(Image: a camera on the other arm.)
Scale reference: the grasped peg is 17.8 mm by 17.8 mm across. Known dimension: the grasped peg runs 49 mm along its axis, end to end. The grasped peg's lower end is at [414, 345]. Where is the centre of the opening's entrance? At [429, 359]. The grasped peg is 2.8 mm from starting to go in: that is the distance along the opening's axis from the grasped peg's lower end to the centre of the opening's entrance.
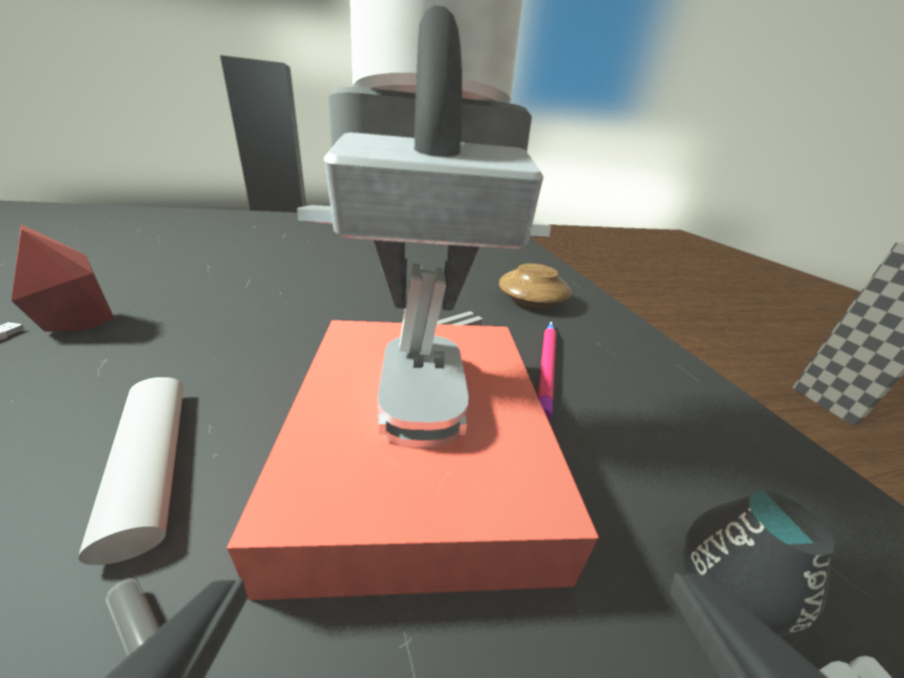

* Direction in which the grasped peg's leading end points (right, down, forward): [-0.21, 0.79, 0.57]
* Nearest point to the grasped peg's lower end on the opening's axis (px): [429, 355]
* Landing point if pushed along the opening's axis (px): [414, 349]

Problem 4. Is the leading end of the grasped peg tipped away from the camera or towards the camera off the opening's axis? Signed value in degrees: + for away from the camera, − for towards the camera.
6

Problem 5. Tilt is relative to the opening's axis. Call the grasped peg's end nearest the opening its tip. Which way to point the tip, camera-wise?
Toward the camera.

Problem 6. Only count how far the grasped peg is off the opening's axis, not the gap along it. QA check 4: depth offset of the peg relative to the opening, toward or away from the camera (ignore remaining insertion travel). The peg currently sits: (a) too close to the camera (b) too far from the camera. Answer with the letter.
b

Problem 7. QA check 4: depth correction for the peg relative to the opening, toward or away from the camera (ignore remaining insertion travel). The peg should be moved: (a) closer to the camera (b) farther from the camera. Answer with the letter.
a

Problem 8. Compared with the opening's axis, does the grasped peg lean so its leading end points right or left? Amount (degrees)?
7° left

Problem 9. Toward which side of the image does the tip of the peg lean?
Left
